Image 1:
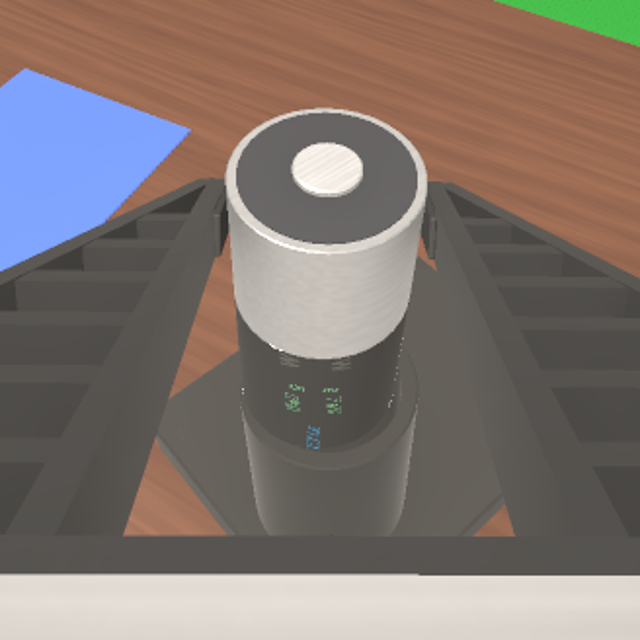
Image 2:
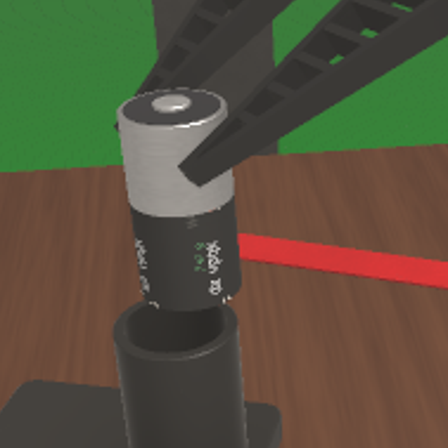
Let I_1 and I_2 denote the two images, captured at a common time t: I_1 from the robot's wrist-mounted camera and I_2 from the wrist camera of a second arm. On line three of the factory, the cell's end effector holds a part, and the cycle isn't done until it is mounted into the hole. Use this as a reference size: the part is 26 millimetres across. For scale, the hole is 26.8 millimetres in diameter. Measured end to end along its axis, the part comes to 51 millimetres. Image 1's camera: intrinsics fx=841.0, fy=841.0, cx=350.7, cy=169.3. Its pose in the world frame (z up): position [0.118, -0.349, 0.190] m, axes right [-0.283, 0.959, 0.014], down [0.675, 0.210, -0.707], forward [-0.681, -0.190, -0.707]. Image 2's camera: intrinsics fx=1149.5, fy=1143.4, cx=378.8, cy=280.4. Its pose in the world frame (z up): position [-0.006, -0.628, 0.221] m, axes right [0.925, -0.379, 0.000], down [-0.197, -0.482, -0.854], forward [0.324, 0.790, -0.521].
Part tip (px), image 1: [318, 377]
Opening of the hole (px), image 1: [329, 383]
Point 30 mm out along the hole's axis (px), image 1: [328, 284]
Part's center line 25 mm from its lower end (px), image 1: [322, 289]
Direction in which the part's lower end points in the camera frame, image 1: [-0.05, 0.70, 0.71]
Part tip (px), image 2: [192, 286]
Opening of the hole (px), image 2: [175, 324]
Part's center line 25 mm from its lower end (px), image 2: [182, 200]
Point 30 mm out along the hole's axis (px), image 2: [164, 224]
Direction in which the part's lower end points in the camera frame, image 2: [0.02, 0.87, 0.49]
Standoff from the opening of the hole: 10.5 mm
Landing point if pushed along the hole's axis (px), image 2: [195, 320]
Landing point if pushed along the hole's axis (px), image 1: [319, 409]
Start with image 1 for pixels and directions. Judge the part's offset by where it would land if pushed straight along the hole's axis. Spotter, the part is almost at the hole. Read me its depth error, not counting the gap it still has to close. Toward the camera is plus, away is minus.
+5.0 mm
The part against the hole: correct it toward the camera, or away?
away
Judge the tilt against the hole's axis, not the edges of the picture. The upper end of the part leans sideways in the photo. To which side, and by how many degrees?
Right, 2°
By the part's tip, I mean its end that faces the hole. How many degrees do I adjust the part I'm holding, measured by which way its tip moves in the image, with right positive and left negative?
2°
